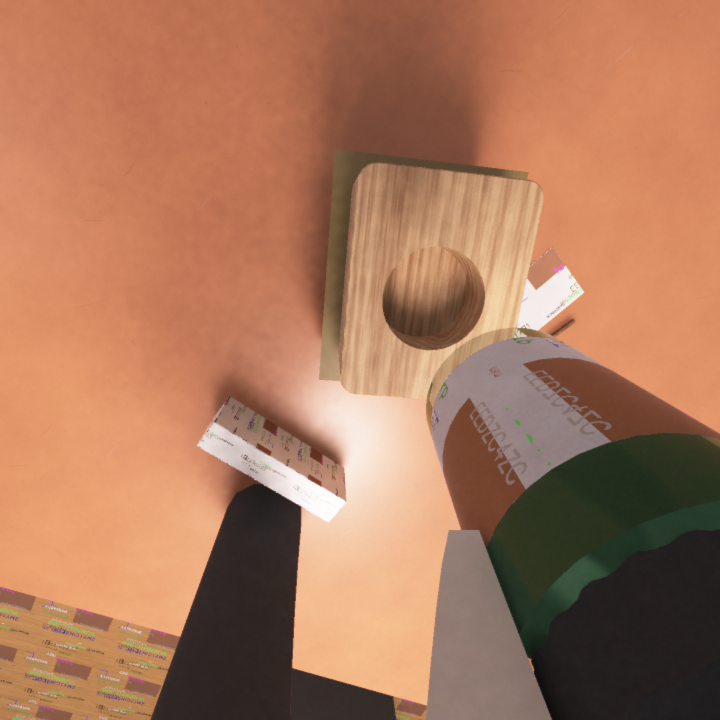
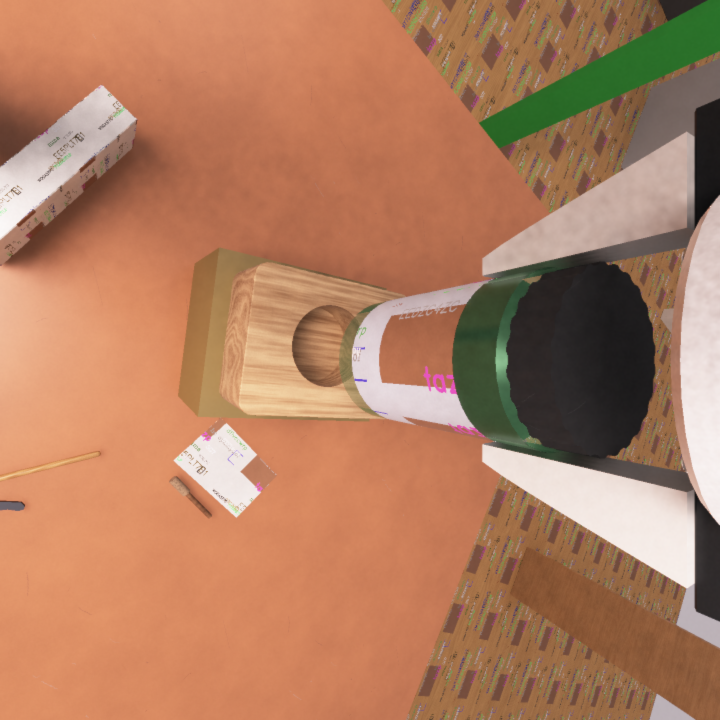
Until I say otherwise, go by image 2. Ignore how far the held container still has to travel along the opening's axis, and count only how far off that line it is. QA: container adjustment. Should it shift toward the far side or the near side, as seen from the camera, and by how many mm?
Far side, 18.5 mm
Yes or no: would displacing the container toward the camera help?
No
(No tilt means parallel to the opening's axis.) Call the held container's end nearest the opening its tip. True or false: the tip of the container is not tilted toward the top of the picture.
True
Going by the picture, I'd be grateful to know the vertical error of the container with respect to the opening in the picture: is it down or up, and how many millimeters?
Down, 3.7 mm
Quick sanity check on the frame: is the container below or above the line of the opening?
Below
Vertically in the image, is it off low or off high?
Low
